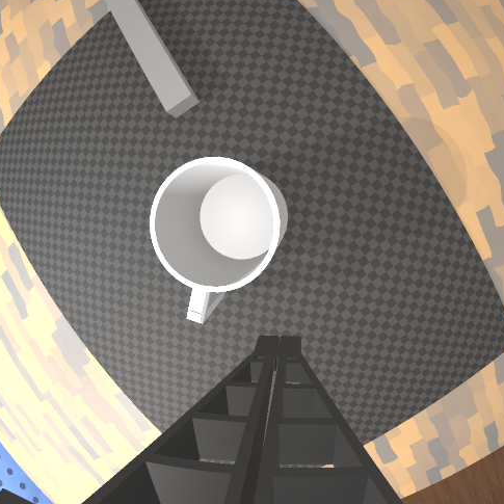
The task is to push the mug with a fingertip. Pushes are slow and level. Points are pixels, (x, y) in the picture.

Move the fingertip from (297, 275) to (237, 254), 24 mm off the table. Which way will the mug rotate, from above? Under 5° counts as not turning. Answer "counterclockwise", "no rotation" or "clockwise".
clockwise
